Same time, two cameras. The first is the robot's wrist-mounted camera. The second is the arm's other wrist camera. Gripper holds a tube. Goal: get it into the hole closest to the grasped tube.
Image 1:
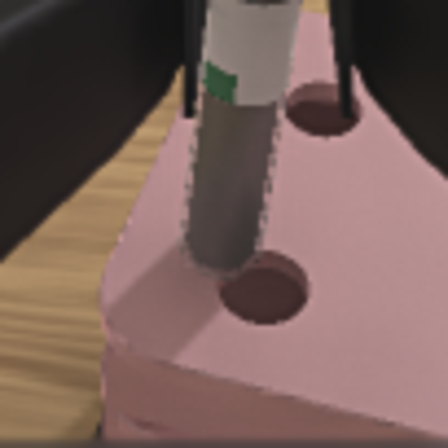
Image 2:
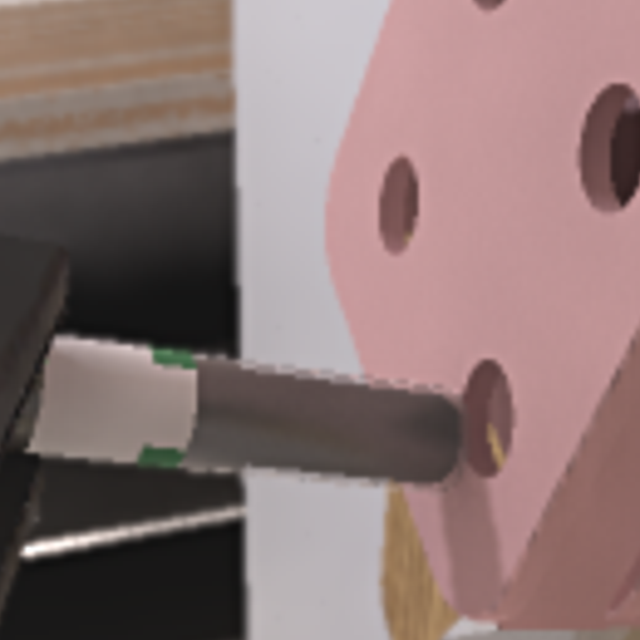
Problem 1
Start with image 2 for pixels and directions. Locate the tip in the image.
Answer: (449, 440)
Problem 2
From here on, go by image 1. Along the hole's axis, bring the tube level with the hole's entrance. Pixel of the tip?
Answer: (219, 253)
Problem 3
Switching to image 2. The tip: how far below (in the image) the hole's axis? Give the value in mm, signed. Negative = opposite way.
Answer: 2.3
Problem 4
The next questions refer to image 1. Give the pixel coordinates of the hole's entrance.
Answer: (263, 286)
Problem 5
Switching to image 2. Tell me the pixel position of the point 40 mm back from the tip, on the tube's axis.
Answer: (61, 396)
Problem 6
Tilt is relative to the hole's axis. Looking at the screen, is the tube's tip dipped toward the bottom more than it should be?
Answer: Yes
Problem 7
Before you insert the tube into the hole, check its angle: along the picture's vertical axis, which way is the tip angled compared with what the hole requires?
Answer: Down
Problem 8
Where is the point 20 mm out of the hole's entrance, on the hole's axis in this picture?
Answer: (293, 411)
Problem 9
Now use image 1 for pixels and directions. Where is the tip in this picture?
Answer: (219, 250)
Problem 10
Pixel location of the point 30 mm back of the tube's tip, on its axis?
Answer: (245, 65)
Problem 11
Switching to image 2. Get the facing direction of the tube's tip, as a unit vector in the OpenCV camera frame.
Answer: [0.92, 0.18, 0.34]
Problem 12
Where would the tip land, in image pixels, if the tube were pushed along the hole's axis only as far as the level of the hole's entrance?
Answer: (454, 441)
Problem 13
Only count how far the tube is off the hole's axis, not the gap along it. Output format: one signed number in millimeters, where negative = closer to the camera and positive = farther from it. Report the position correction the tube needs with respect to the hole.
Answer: -7.2
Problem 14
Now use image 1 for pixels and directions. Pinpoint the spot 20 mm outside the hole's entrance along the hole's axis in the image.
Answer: (272, 169)
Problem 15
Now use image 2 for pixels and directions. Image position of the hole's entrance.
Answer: (486, 418)
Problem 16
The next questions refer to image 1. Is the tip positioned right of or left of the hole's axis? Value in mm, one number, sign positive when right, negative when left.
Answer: -5.8
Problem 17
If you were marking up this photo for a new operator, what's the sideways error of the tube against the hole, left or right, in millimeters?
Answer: Left, 5.8 mm
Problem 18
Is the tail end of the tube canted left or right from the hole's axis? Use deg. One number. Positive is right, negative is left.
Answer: 4
